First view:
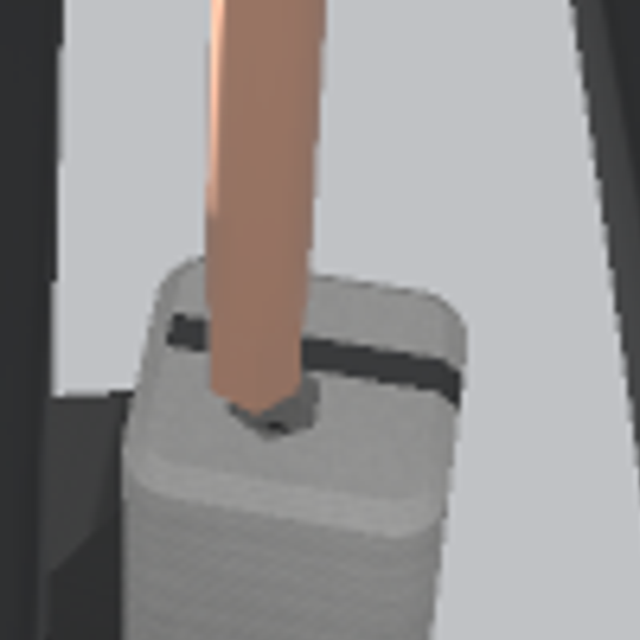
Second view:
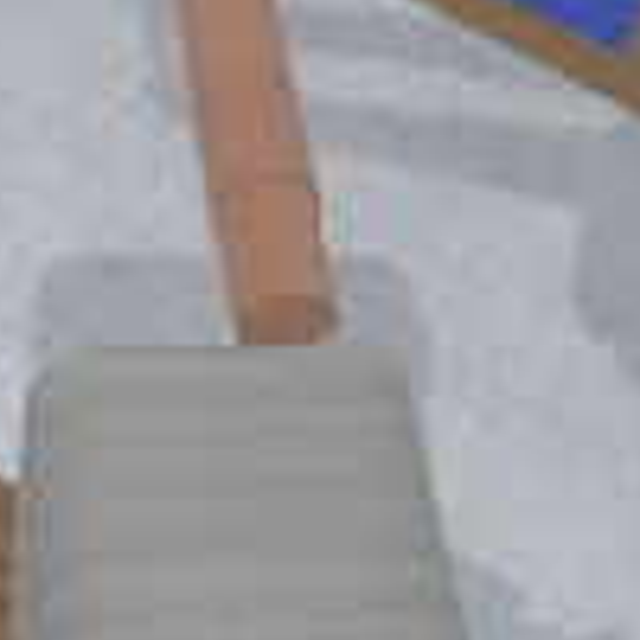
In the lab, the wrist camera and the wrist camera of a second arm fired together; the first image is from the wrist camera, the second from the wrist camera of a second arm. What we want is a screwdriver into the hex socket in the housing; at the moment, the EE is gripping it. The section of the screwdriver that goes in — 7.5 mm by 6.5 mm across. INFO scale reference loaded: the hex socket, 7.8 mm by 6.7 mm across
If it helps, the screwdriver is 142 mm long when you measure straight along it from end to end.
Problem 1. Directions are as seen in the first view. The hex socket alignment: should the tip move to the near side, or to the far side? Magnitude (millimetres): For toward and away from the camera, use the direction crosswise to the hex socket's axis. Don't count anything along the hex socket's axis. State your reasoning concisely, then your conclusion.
The first view: tip at (253, 373), hex socket at (274, 397)
The second view: tip at (287, 324), hex socket at (237, 444)
Let g be the gap along the axis, d the offset away from the first view's camera, and s the offset to the right in the first view
s ≈ -1.7 mm
In the first view it looks 1.6 mm out along the axis: 0.55 g + 0.83 d + 0.01 s = 1.6
In the second view it looks 7.0 mm out along the axis: 0.79 g + 0.2 d - 0.58 s = 7.0
Solving: g = 8.6 mm, d = -3.7 mm
=> 3.7 mm to the far side
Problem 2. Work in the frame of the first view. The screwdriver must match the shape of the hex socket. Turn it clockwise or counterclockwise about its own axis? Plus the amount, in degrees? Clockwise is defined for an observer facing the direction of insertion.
11° clockwise
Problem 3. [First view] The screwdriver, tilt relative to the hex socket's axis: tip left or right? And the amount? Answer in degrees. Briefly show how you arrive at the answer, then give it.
Tip at (253, 373)
30 mm back along its center line: (264, 111)
If it were straight, that would be at (264, 111)
The difference has a component of 0.0 px left
At about 14.96 px/mm, that's 0.0 / 14.96 = 0.0 mm
Its back end leans asin(0.0 / 30) = 0° that way
=> 0°
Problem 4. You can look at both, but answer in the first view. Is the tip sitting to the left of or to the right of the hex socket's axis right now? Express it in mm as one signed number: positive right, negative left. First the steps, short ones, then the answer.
Tip at (253, 373), hex socket at (274, 397)
Gap along the axis ≈ 8.7 mm
Pushed straight in, it lands at (250, 440)
Its miss has a component of 22.5 px left
Scale that way ≈ 13.16 px/mm
Offset = 22.5 / 13.16 = 1.7 mm
=> -1.7
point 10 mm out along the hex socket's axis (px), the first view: (278, 319)
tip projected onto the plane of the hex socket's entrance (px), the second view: (306, 429)
